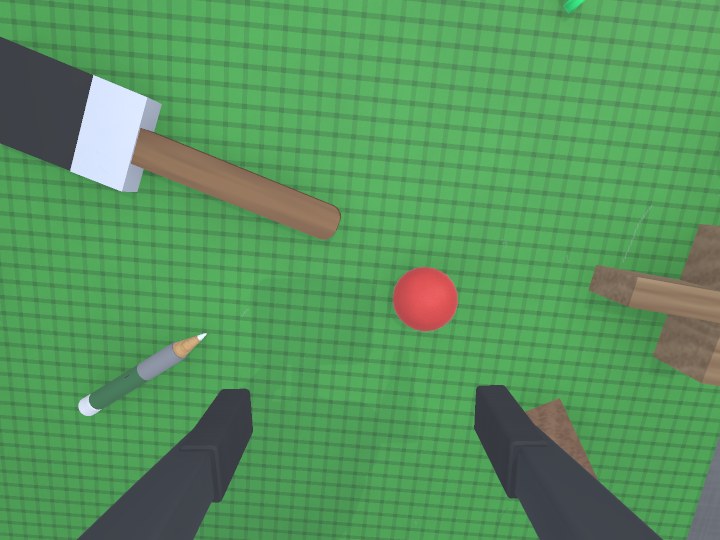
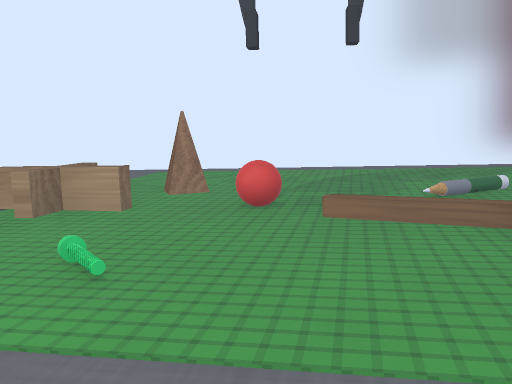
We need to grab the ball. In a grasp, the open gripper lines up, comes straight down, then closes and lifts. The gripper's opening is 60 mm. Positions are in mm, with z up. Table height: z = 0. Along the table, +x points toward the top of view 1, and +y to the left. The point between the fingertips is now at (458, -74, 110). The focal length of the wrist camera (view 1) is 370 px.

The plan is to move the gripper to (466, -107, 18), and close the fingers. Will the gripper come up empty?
No
